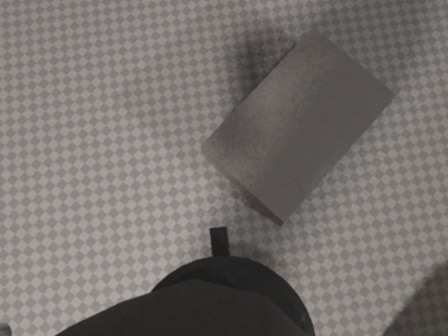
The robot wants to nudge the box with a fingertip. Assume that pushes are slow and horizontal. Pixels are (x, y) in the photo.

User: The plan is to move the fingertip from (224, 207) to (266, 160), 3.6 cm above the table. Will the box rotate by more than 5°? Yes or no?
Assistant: No
